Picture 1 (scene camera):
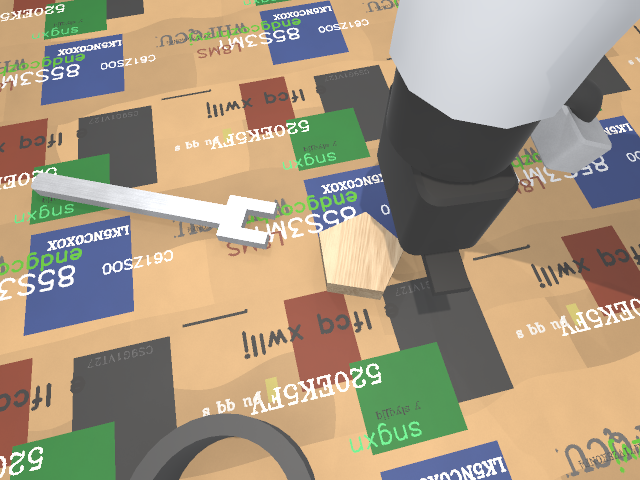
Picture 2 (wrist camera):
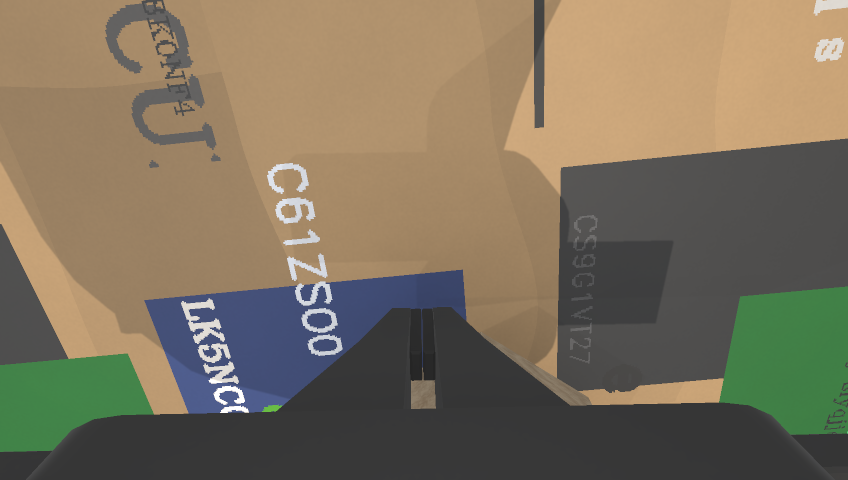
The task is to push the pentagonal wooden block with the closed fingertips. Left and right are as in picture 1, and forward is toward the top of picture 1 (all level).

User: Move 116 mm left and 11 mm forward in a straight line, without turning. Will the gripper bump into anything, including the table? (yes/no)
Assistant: yes
